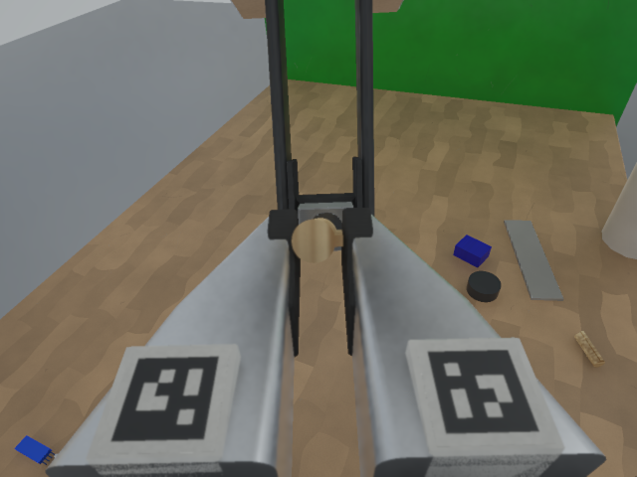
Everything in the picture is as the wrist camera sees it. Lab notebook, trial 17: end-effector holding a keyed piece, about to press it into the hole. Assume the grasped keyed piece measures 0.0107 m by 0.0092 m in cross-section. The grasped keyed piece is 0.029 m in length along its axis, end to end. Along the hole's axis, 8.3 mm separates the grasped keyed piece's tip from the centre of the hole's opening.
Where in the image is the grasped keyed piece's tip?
(320, 234)

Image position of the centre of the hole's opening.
(326, 230)

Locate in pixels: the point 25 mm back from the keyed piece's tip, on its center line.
(314, 240)

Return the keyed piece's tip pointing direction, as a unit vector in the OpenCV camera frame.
[0.05, -0.06, 1.00]

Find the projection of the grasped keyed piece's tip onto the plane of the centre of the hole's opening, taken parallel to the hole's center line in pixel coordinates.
(321, 228)

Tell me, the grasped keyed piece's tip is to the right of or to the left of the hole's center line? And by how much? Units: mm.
left, 1.6 mm

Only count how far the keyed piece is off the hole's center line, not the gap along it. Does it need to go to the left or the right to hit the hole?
right

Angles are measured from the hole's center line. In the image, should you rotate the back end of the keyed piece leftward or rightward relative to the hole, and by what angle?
Rightward, 2°

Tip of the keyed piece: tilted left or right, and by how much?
Right by 2°

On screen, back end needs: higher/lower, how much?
Lower, 10°

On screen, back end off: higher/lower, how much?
Higher, 10°
